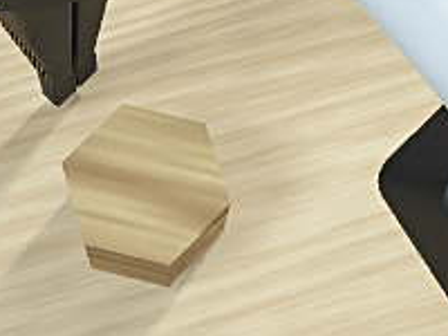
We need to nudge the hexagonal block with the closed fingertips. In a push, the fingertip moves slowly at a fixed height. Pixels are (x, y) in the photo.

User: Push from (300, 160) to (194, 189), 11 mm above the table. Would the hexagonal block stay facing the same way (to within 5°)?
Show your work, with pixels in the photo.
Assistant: In the photo, it goes mostly left.
The center of mass is at (146, 198). Projected to the push's height, it's at (146, 203).
The push's line passes through the center of mass.
Pushing left, through the center of mass, slides it with almost no turn.
Answer: Yes.
